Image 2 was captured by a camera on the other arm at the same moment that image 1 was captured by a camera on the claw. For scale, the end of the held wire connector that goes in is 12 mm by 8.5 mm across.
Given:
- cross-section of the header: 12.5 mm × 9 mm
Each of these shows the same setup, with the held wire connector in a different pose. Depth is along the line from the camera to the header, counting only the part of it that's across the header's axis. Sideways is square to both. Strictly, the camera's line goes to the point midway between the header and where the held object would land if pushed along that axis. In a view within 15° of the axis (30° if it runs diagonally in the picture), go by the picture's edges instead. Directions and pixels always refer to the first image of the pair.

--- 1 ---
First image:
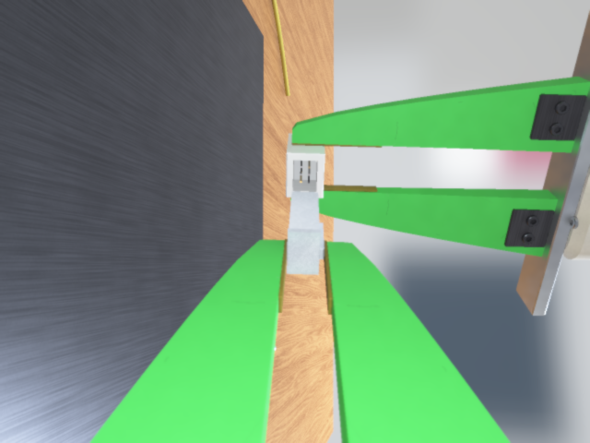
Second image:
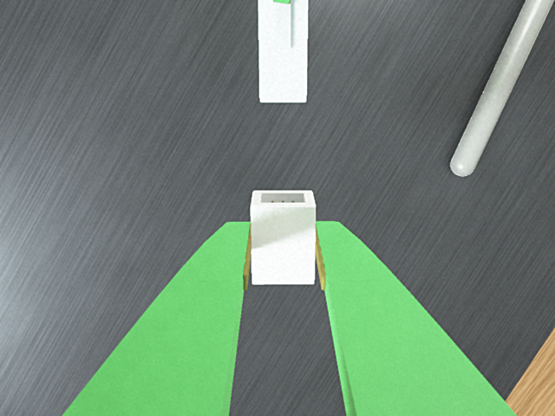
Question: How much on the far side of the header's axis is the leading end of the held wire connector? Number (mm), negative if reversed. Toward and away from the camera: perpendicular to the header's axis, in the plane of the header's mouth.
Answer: 0.0

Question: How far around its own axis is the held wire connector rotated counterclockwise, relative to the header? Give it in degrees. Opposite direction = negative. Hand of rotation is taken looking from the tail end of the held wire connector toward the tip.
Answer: 0.0

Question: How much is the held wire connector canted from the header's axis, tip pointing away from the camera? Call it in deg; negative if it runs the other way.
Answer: 0.0
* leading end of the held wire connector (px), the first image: [304, 208]

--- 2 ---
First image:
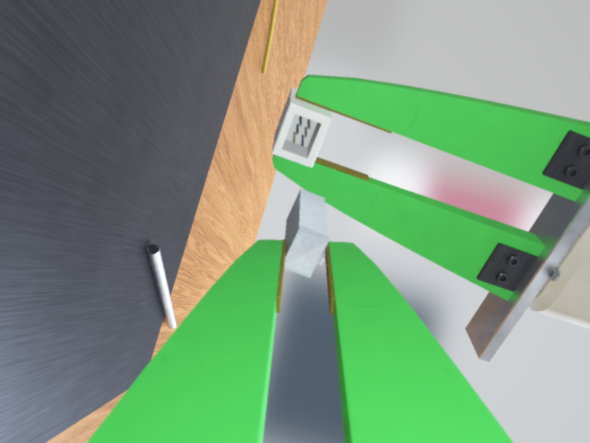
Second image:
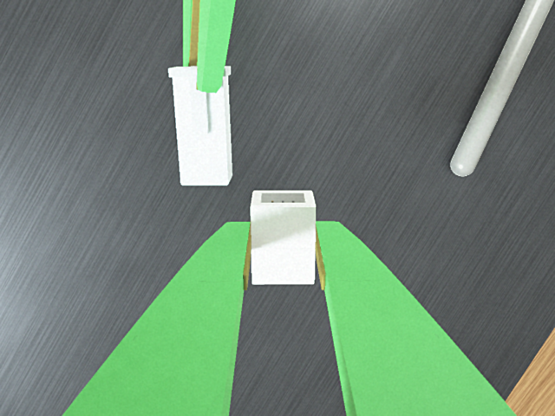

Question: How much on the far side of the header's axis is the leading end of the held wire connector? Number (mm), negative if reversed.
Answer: 21.8

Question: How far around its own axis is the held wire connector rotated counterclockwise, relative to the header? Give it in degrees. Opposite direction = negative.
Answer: -2.3

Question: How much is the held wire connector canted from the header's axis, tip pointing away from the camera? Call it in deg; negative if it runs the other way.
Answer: -0.4
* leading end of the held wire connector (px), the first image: [305, 208]

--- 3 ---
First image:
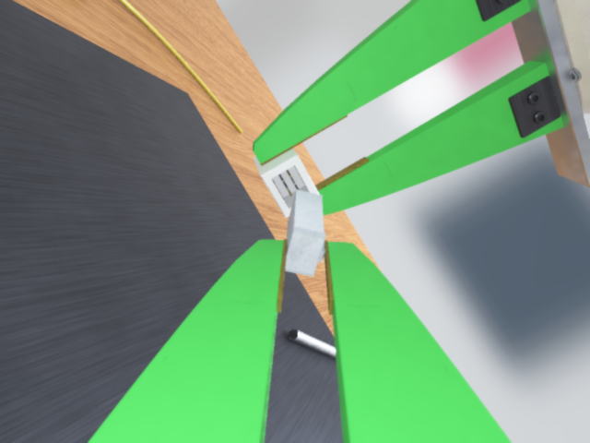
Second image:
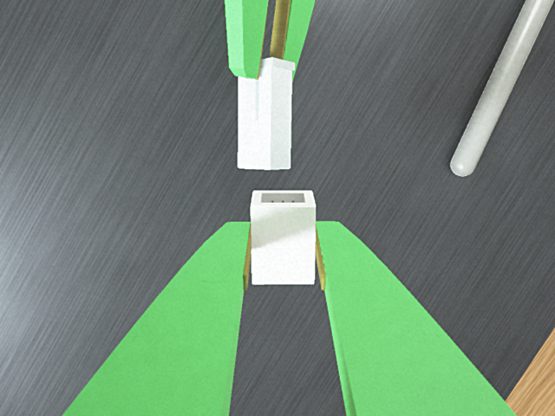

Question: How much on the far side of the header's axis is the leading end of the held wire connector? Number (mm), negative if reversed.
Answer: 5.3

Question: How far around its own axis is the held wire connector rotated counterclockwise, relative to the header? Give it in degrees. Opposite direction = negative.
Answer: -41.1
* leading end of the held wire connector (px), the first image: [304, 208]

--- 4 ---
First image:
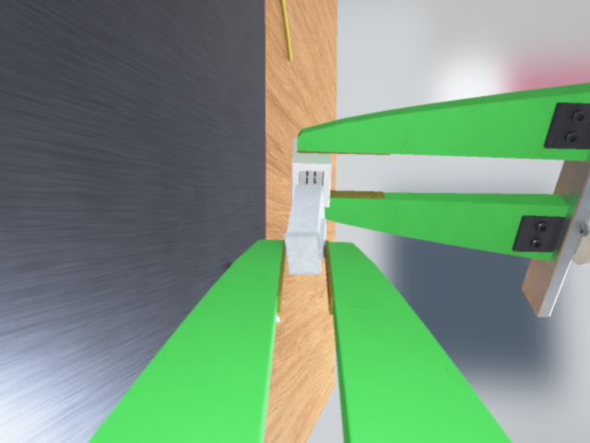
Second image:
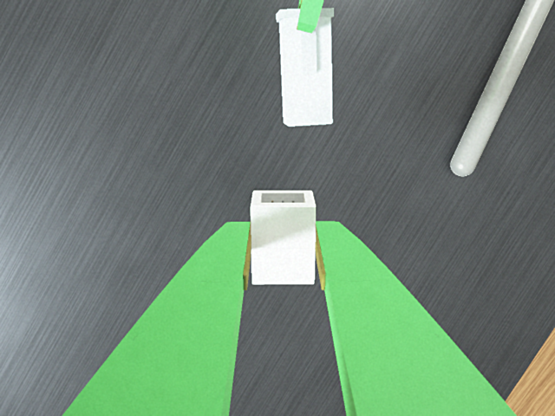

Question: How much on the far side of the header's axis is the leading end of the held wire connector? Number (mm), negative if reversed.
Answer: -6.7

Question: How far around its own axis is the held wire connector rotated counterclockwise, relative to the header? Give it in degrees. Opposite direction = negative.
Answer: 6.7

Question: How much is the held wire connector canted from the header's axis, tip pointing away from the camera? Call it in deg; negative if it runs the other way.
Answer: -2.2
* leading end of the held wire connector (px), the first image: [310, 199]

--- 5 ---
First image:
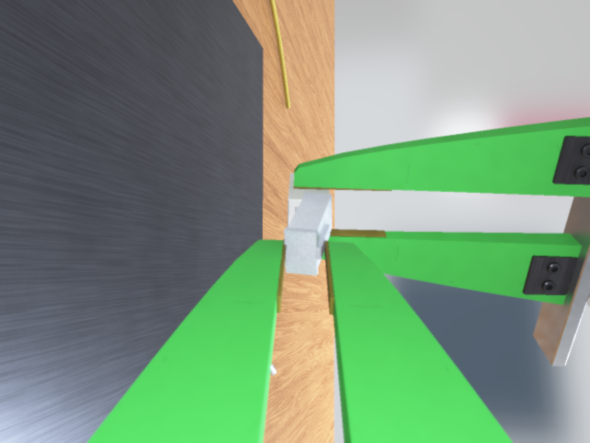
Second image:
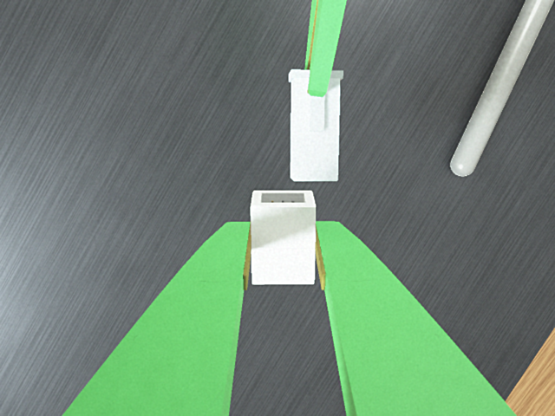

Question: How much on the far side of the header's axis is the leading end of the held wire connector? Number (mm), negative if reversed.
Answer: -8.2

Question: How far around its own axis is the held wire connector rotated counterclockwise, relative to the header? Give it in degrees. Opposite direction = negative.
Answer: 3.1

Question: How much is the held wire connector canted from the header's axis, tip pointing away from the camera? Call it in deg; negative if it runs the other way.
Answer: 1.1
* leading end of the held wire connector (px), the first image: [318, 209]
